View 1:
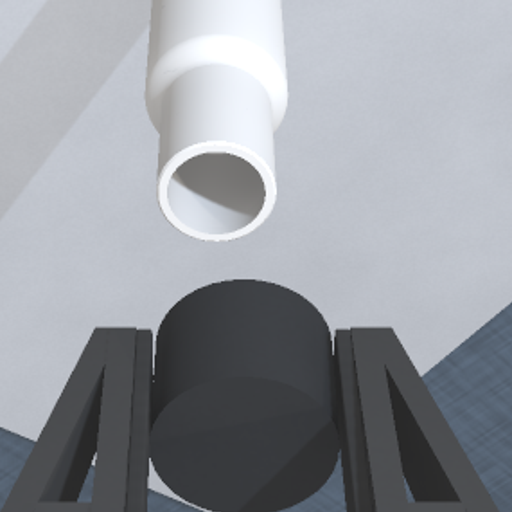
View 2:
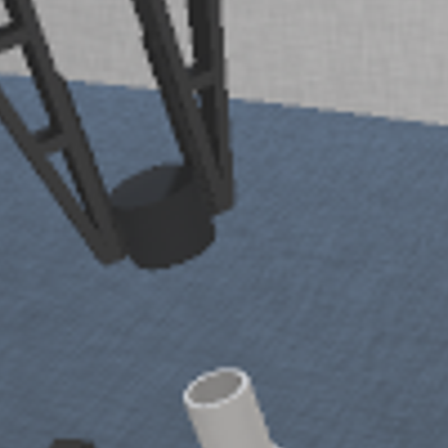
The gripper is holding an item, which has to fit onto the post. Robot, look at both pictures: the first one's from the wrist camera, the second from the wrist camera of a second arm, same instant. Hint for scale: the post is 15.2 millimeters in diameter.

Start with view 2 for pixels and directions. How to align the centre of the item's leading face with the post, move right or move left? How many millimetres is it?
left, 2.2 mm

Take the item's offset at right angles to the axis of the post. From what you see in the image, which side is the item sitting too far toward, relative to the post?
The right

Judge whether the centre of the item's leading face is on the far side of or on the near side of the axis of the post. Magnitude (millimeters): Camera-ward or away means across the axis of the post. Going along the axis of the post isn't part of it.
far side, 3.5 mm

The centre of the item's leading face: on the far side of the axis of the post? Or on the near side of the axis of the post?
far side

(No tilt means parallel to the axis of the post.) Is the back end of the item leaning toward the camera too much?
Yes

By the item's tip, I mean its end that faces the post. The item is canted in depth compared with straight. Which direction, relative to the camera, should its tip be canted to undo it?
Toward the camera
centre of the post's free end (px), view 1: [216, 193]
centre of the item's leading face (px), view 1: [243, 346]
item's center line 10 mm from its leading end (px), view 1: [244, 412]
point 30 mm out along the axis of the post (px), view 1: [216, 346]
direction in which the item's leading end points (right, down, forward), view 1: [0.02, -0.54, 0.84]
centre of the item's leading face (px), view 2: [174, 246]
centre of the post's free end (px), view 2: [215, 387]
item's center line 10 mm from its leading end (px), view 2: [159, 205]
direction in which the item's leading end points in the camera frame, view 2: [0.28, 0.84, 0.46]
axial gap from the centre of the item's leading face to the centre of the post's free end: 33.7 mm
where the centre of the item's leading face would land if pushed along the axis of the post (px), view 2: [221, 377]
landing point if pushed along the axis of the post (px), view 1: [239, 174]
